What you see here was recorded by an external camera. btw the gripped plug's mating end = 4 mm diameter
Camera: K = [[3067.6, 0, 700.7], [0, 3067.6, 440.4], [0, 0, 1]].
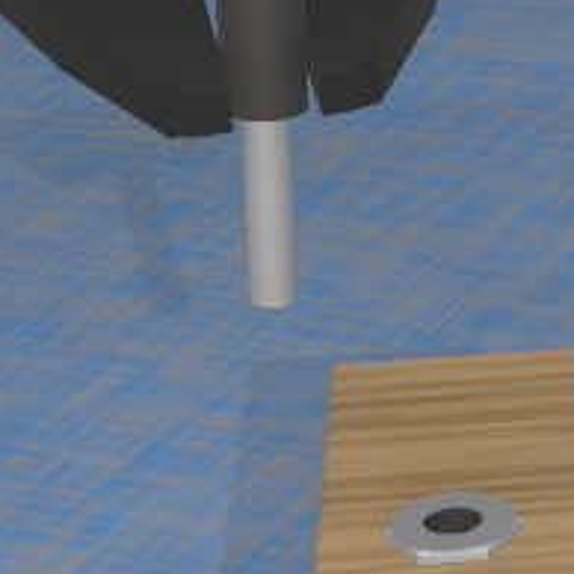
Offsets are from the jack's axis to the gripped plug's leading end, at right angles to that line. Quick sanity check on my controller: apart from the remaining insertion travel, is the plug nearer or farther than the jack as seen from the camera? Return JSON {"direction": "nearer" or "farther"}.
{"direction": "farther"}
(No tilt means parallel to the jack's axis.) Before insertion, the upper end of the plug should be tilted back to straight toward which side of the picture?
Left
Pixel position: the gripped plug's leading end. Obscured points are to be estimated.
(273, 305)
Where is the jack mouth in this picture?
(452, 521)
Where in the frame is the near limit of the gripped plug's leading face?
(274, 311)
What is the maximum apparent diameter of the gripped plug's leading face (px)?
33
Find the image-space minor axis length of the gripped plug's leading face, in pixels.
13
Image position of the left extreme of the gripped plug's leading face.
(257, 306)
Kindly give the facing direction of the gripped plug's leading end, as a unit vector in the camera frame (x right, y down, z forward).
[-0.02, 0.90, 0.43]
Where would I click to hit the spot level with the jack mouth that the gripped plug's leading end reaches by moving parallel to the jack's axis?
(284, 398)
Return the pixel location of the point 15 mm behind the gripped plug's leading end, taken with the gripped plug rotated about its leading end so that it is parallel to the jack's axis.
(254, 142)
